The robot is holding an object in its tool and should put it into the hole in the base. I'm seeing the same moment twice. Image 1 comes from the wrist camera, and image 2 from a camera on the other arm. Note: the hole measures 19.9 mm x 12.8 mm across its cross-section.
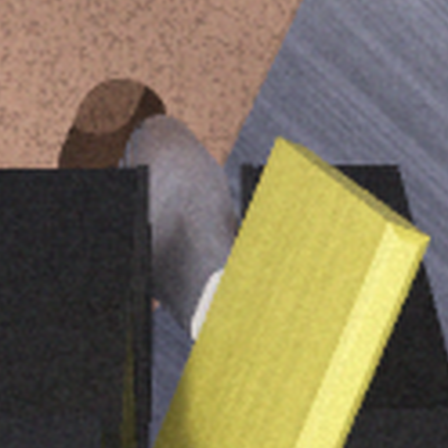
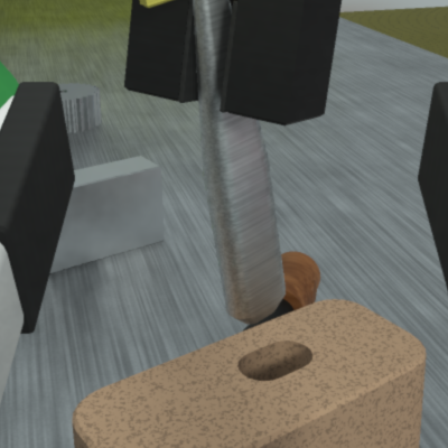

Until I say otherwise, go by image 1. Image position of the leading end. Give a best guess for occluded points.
[149, 168]
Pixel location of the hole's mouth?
[112, 143]
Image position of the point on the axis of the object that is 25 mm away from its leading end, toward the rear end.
[165, 198]
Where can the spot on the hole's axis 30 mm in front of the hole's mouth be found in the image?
[117, 218]
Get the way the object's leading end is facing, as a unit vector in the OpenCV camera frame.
[-0.12, -0.20, 0.97]
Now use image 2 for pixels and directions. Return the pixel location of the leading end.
[258, 312]
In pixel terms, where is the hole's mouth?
[275, 360]
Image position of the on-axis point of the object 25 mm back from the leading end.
[245, 227]
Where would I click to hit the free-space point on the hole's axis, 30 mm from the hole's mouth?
[276, 249]
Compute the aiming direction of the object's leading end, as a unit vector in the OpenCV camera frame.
[0.13, 0.88, 0.45]
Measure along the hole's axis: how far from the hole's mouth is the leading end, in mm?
12 mm
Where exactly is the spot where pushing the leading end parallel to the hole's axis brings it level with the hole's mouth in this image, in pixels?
[258, 354]
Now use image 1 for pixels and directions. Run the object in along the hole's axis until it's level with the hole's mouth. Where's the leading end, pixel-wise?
[145, 141]
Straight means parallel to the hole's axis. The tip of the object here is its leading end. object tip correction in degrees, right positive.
3
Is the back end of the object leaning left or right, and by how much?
Right, 3°
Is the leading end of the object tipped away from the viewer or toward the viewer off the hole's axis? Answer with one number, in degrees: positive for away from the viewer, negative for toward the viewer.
11
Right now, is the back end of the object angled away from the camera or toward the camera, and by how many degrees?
Toward the camera, 11 degrees
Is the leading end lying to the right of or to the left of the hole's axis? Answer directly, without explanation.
right
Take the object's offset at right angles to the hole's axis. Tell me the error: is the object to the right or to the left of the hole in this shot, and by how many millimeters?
To the right, 5 millimeters
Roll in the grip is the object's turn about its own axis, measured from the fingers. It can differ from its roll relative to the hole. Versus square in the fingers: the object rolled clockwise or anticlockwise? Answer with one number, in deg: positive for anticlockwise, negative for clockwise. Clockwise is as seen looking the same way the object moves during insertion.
-22
